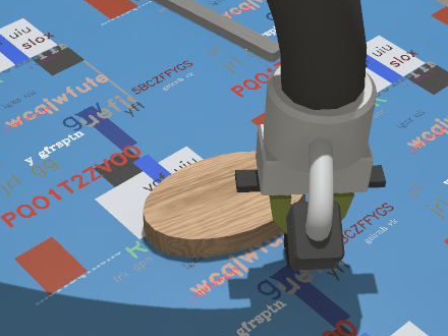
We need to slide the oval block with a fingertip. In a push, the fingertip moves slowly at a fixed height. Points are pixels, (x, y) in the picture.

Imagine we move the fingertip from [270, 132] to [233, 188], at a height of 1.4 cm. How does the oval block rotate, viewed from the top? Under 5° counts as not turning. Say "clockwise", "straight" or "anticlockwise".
straight
